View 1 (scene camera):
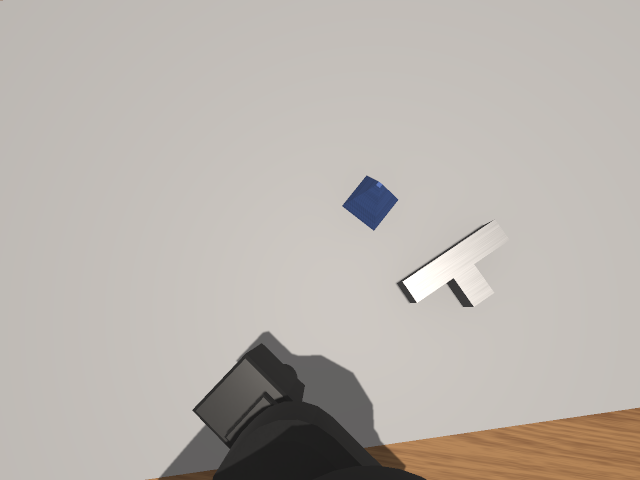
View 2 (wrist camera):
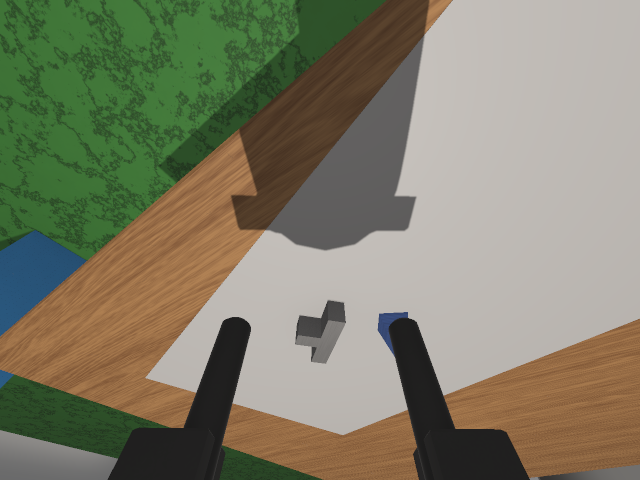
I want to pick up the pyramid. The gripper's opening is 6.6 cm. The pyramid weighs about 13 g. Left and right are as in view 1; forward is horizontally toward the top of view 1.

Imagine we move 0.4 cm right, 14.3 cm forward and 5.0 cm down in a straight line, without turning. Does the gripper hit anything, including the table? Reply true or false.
false
